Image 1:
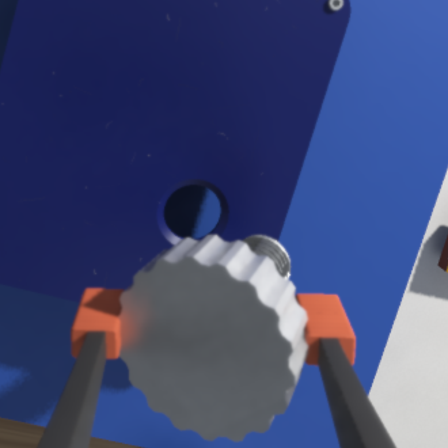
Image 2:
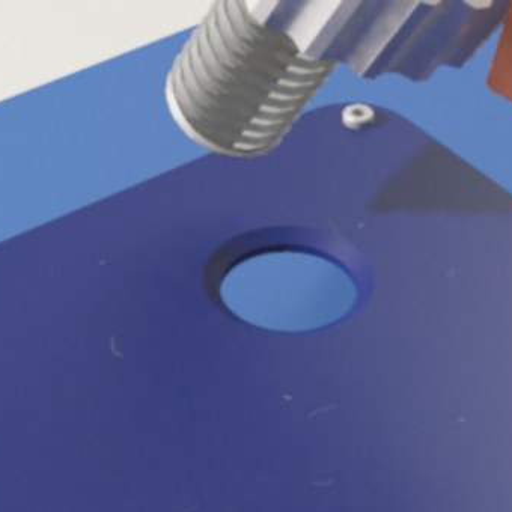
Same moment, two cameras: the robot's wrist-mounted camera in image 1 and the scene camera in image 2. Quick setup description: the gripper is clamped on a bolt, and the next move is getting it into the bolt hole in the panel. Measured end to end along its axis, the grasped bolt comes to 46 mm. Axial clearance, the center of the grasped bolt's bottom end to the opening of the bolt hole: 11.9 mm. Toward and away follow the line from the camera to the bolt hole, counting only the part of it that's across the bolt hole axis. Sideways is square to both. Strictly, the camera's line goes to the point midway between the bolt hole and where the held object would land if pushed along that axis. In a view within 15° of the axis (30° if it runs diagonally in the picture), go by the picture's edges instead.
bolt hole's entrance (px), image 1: (193, 214)
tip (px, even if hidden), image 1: (262, 262)
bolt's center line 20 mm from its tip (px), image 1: (239, 294)
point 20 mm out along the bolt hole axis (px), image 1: (203, 240)
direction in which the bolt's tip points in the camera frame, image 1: [0.43, -0.13, 0.90]
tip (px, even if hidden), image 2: (223, 106)
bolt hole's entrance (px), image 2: (289, 277)
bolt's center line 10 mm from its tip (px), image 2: (258, 58)
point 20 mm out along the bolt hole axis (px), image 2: (294, 137)
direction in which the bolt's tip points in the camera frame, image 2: [-0.42, 0.39, 0.82]
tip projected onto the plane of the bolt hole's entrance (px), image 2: (223, 187)
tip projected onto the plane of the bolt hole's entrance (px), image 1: (252, 245)

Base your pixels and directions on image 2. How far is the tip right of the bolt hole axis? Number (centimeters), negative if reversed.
-0.83

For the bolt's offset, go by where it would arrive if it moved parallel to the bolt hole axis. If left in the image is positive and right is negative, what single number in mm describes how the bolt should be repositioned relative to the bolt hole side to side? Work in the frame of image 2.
-8.3 mm

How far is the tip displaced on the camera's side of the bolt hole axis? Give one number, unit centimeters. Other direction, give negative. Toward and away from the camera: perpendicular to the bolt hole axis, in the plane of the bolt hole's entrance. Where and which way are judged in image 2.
-1.79

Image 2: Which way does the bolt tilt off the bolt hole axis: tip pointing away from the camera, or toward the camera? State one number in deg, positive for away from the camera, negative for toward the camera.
18

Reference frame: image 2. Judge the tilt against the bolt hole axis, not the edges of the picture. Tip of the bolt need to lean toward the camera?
Yes

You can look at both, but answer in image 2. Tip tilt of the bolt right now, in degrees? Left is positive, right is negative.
+24°

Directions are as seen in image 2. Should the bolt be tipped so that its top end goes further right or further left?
left
